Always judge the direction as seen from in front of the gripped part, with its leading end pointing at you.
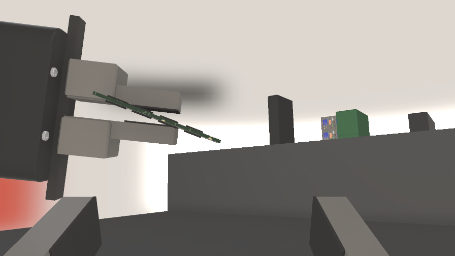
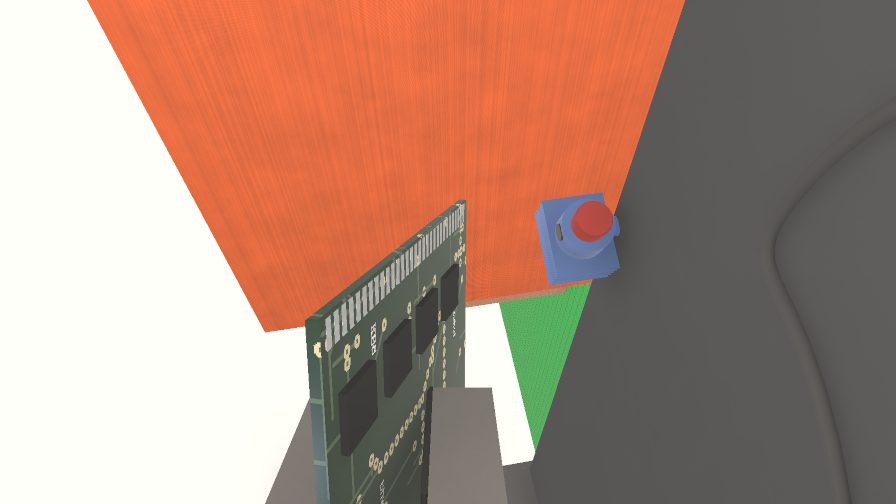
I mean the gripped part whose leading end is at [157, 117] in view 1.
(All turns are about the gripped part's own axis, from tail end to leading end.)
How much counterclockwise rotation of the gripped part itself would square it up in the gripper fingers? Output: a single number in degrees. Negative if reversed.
15

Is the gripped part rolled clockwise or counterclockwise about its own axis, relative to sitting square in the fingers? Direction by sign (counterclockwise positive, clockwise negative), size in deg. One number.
-15

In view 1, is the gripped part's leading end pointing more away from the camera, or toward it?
toward
